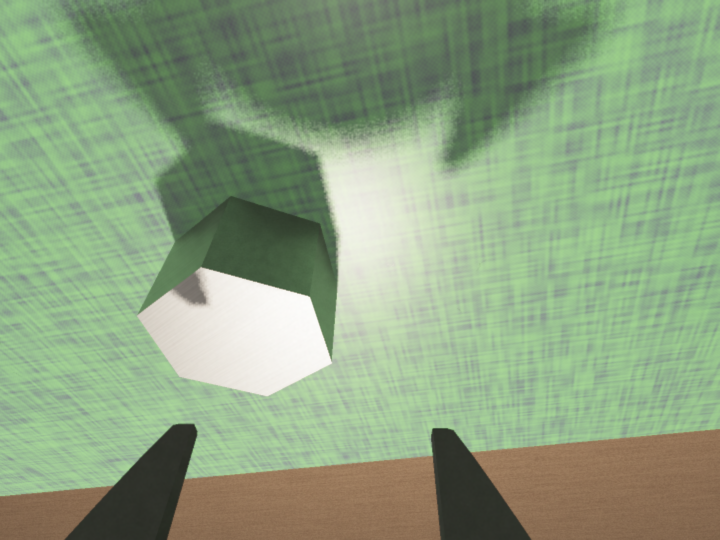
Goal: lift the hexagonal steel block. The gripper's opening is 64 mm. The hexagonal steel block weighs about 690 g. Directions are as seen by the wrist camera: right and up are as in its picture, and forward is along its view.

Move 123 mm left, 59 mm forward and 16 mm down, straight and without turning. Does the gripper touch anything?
No.
